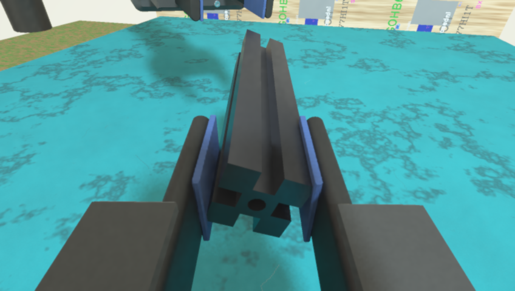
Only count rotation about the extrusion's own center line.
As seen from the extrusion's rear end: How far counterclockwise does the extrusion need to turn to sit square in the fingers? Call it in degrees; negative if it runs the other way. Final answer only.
20
